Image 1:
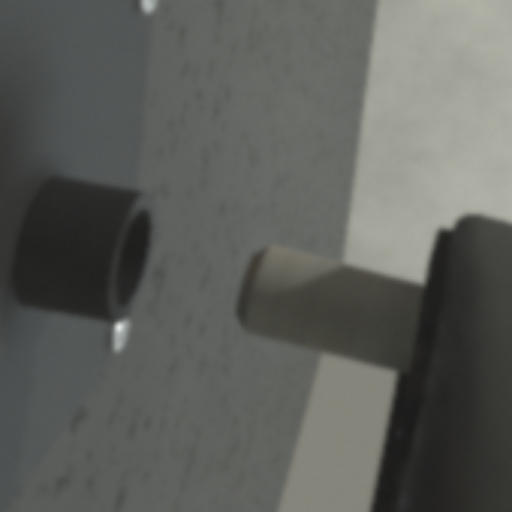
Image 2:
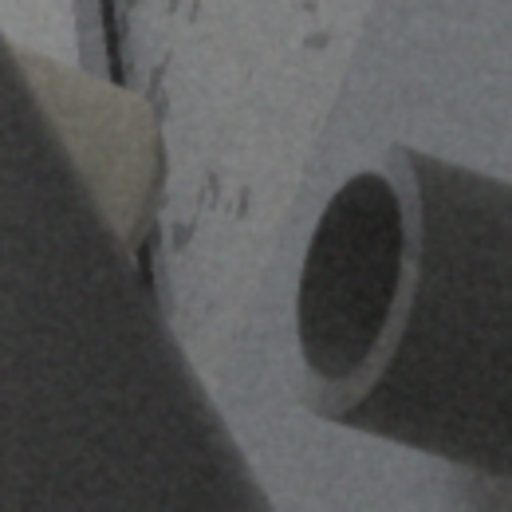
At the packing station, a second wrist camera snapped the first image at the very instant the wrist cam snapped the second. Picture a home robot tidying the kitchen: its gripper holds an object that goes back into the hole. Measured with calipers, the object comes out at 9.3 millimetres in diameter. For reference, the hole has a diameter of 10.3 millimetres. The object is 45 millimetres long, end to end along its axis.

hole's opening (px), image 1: (134, 257)
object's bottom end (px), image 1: (245, 284)
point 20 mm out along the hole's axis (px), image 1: (326, 292)
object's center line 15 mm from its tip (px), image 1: (387, 321)
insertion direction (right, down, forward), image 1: [-0.98, -0.18, -0.04]
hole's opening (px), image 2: (348, 274)
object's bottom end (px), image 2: (133, 198)
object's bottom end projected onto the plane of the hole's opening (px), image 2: (357, 275)
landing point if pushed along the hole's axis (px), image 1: (130, 264)
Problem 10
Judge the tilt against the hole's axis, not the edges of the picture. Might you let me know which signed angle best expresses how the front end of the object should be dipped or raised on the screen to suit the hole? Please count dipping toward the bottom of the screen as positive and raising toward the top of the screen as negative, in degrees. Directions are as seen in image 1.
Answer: +4.4°
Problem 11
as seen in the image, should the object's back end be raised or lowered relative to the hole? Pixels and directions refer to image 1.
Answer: it should be raised.
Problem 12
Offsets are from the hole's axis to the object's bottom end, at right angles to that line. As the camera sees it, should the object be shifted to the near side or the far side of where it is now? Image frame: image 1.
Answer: the far side
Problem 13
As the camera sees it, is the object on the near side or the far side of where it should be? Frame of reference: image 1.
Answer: the near side
